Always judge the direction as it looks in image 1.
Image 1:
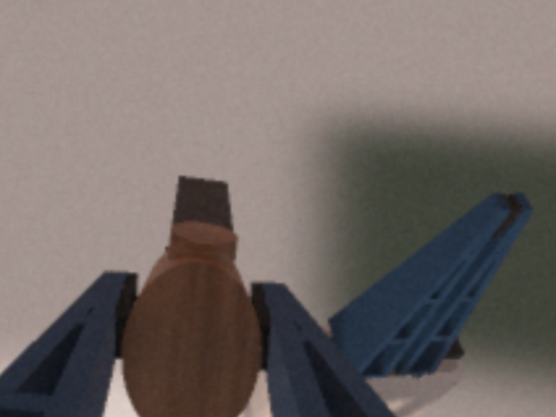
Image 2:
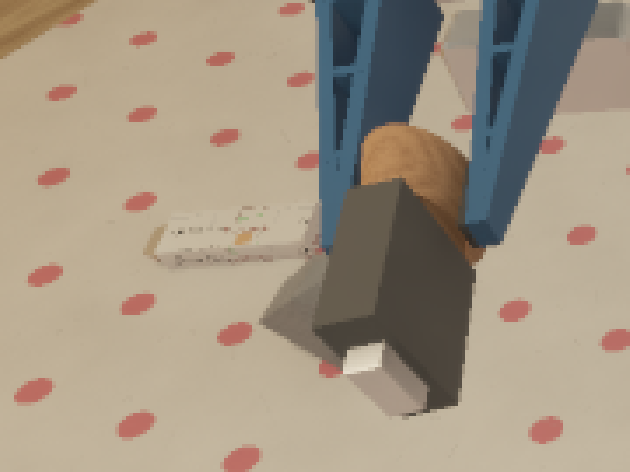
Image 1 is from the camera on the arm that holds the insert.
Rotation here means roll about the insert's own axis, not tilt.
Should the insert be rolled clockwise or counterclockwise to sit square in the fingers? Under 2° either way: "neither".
counterclockwise
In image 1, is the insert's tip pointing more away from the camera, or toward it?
away
